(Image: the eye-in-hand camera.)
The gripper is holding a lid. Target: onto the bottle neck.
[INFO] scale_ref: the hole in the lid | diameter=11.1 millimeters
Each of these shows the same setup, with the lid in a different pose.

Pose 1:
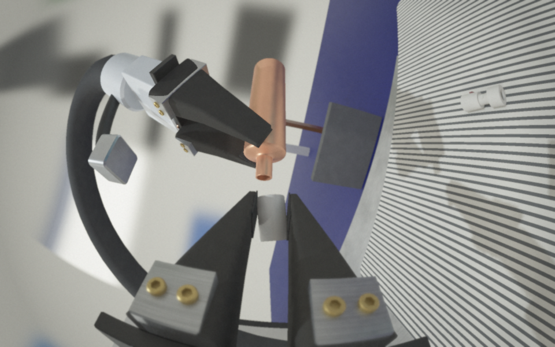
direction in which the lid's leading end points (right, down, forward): [-0.09, -0.95, 0.30]

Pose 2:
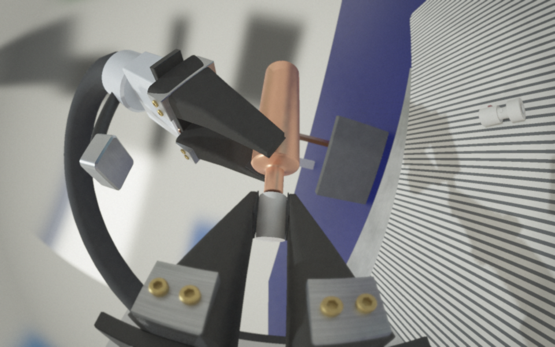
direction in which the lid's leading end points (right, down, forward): [0.05, -0.88, 0.47]

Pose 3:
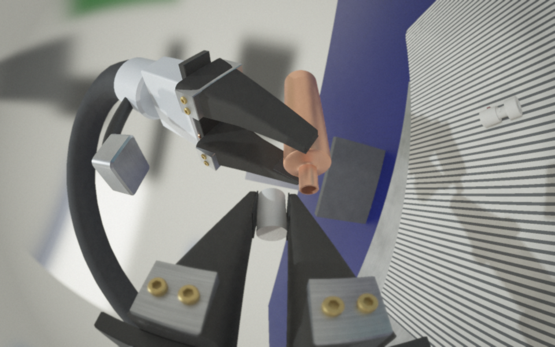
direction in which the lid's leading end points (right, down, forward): [-0.04, -0.68, 0.73]
